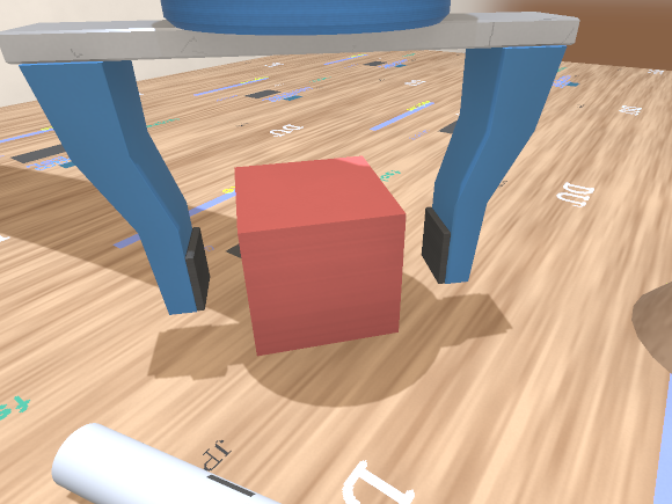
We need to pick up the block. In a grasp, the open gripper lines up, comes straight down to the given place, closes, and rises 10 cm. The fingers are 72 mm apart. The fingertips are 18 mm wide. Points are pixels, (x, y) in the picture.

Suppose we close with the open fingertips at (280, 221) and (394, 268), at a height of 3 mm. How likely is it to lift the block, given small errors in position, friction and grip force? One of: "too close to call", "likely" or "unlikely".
unlikely
